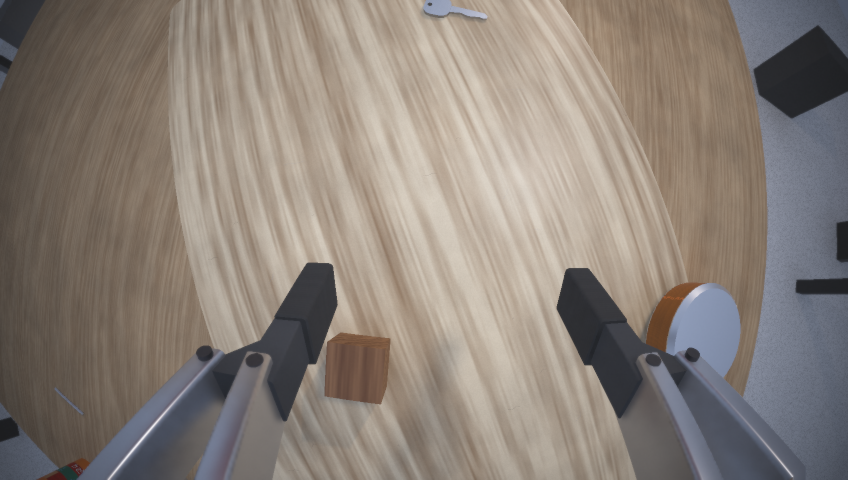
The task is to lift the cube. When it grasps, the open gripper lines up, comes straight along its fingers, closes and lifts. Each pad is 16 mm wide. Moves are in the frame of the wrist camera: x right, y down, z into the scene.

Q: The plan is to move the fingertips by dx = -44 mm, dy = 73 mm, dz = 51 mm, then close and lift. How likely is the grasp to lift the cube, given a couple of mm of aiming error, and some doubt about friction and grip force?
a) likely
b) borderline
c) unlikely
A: c

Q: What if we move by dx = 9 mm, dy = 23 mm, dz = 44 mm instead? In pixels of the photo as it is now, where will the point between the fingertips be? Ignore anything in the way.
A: (462, 322)

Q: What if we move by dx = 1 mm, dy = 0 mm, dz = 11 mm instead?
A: (450, 285)

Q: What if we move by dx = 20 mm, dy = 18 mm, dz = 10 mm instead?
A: (496, 329)

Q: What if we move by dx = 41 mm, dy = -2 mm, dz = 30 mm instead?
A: (533, 273)

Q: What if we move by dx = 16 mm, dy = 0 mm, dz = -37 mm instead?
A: (523, 307)

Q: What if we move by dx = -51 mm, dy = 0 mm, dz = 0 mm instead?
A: (313, 287)

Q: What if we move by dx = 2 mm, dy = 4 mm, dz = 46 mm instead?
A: (448, 284)

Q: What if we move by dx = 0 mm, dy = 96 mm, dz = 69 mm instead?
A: (439, 425)
